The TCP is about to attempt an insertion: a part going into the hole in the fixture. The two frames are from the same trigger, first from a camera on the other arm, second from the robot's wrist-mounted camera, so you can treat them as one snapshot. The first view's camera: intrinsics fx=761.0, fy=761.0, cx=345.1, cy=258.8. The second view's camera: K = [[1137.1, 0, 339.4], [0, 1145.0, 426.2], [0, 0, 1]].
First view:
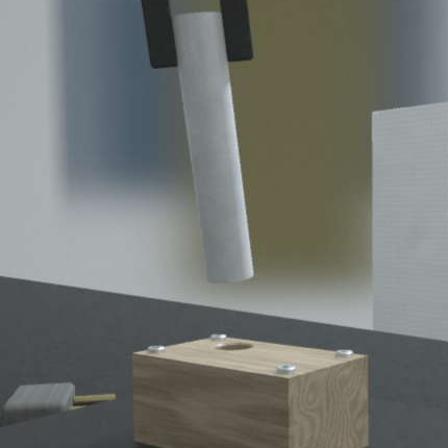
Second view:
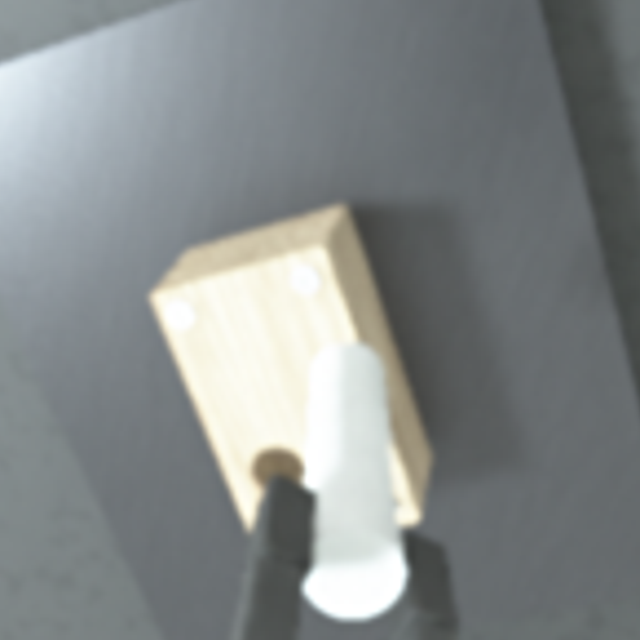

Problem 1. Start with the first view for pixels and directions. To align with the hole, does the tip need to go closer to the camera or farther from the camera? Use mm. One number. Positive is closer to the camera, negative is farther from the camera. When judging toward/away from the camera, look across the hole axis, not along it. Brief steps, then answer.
The first view: tip at (230, 277), hole at (232, 346)
The second view: tip at (348, 375), hole at (279, 473)
Let g be the gap along the axis, d the offset away from the first view's camera, and s the offset to the right in the first view
s ≈ -0.4 mm
In the first view it looks 19.8 mm out along the axis: 0.98 g + 0.18 d = 19.8
In the second view it looks -22.0 mm out along the axis: 0.54 g + 0.84 d - 0.09 s = -22.0
Solving: g = 28.4 mm, d = -44.5 mm
Answer: -44.5

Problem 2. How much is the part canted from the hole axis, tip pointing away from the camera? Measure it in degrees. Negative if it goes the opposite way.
8

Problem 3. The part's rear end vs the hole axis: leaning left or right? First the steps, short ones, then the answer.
Tip at (230, 277)
50 mm back along its center line: (207, 101)
If it were straight, that would be at (227, 102)
The difference has a component of 19.7 px left
At about 3.63 px/mm, that's 19.7 / 3.63 = 5.4 mm
Its rear end leans asin(5.4 / 50) = 6° that way, so its tip points right
Answer: left
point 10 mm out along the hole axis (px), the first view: (232, 318)
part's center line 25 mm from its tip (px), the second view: (349, 428)
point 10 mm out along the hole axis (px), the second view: (270, 495)
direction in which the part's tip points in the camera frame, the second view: [0.00, -0.40, 0.92]
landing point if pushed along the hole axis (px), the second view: (369, 319)
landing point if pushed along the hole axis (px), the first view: (232, 373)

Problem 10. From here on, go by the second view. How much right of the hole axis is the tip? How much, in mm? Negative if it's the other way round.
5.9

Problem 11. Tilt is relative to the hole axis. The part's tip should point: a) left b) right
b

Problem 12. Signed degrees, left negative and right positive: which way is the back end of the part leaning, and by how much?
+7°
